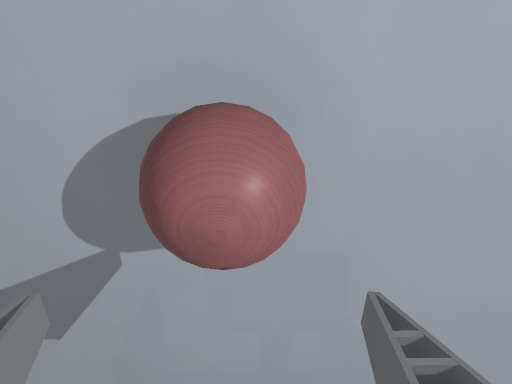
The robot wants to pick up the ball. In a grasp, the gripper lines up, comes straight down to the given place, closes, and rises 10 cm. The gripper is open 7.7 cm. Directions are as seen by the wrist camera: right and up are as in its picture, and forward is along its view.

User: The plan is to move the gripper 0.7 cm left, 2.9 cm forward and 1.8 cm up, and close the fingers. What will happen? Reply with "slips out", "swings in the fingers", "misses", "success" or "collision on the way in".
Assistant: slips out

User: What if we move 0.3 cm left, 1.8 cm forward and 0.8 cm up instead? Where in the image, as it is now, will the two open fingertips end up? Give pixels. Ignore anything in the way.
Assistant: [69, 262] and [337, 261]

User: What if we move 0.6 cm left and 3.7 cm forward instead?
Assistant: [85, 276] and [315, 275]

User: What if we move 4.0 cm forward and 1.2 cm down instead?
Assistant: [107, 309] and [332, 308]

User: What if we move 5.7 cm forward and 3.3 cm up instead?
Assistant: [124, 178] and [323, 179]

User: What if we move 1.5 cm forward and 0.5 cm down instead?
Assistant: [74, 311] and [349, 310]
